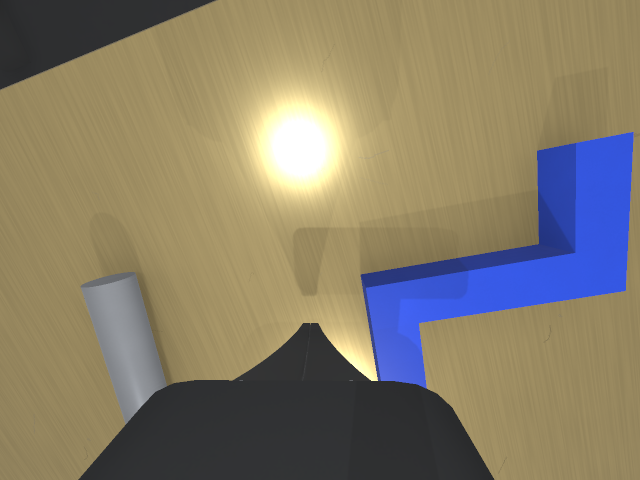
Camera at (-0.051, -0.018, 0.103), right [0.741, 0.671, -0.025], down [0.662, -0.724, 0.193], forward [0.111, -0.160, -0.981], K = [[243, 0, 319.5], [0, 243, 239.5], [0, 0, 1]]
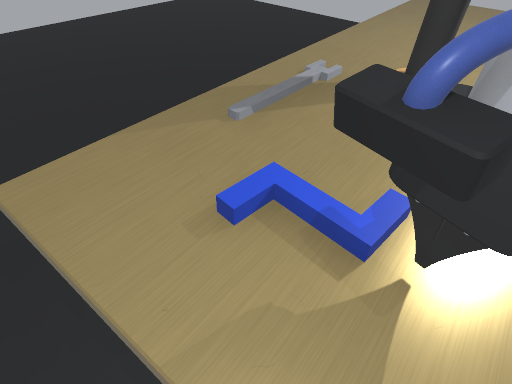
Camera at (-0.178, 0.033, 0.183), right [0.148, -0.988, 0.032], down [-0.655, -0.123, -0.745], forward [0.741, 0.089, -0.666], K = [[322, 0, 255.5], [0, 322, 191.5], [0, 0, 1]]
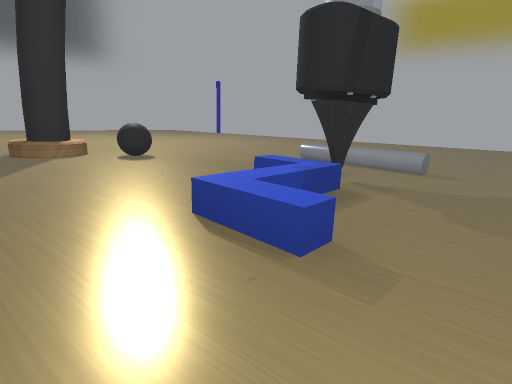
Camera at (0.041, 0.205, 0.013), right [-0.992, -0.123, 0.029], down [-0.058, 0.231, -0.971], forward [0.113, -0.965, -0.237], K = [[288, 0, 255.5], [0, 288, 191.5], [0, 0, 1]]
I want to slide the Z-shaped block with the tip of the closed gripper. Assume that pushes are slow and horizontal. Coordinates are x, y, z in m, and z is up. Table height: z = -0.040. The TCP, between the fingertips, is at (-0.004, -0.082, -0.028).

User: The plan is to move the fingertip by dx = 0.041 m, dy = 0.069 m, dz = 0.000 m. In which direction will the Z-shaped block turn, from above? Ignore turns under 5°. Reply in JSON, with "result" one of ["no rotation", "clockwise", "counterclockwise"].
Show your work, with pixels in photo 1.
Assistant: The push goes from (310, 327) to (446, 290).
In photo 1, it goes mostly right.
The center of mass is at (481, 282).
The push's line passes through the center of mass.
Pushing right, through the center of mass, slides it with almost no turn.
Answer: {"result": "no rotation"}
